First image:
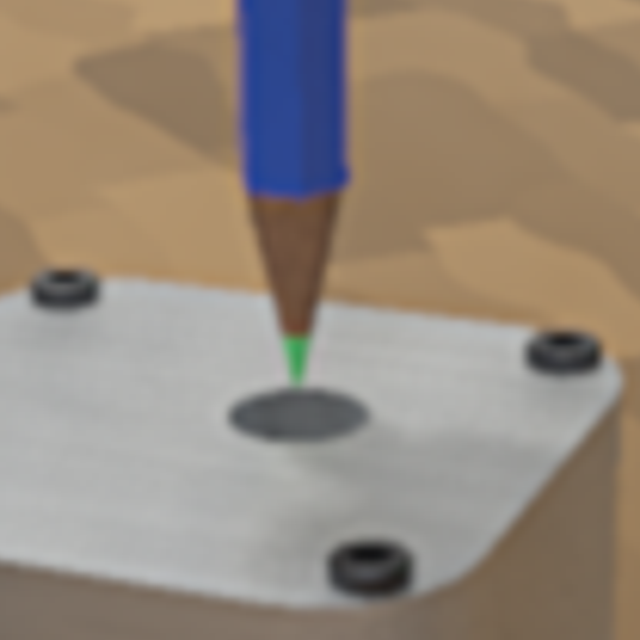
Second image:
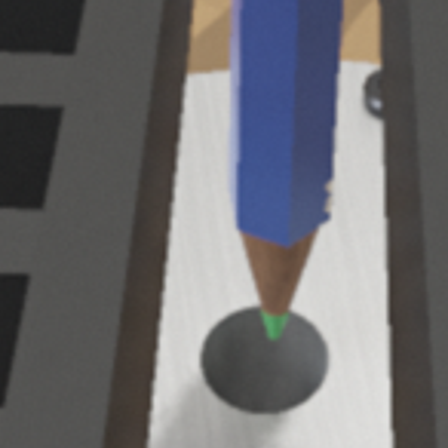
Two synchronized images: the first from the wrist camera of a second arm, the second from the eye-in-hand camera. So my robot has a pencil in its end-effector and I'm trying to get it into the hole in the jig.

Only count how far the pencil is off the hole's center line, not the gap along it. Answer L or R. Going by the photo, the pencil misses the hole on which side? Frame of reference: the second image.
R
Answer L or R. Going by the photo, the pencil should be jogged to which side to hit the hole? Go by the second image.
L
